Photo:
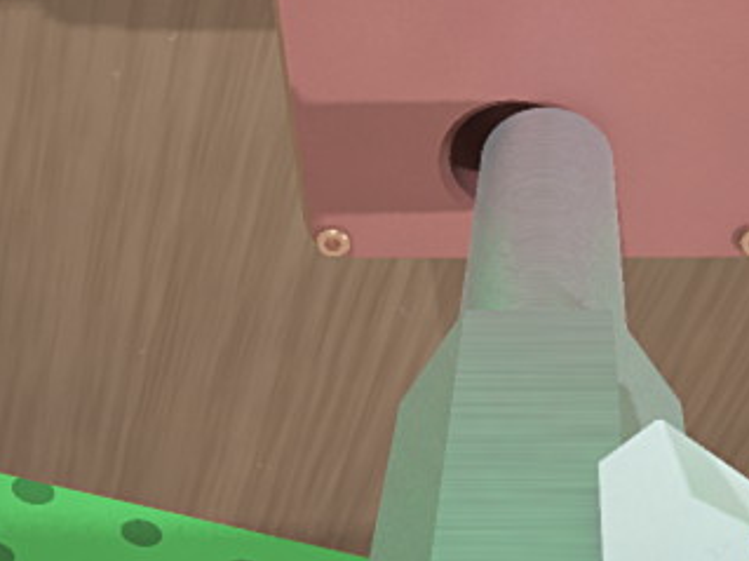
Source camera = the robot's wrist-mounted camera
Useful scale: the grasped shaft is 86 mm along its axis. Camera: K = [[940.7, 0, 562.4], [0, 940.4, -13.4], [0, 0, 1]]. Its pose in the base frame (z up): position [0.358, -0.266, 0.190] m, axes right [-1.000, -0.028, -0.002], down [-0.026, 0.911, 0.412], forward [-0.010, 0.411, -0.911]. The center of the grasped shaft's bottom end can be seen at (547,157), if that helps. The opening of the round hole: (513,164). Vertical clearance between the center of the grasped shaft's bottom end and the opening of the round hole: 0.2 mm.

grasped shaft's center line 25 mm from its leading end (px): (544,258)
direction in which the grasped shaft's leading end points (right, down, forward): [0.00, -0.41, 0.91]
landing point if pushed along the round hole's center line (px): (547,156)
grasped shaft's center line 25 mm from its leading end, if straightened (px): (544,258)
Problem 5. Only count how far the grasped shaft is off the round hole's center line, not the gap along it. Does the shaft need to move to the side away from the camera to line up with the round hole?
Yes
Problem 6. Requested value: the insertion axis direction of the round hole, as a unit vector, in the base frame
[0.00, 0.00, -1.00]
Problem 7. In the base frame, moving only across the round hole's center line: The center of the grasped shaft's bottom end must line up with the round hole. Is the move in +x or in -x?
+x
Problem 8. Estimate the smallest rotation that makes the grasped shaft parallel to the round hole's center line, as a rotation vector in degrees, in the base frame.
[0, 0, 0]
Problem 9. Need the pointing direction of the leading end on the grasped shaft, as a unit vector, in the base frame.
[0.00, 0.00, -1.00]
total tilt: 0.0°
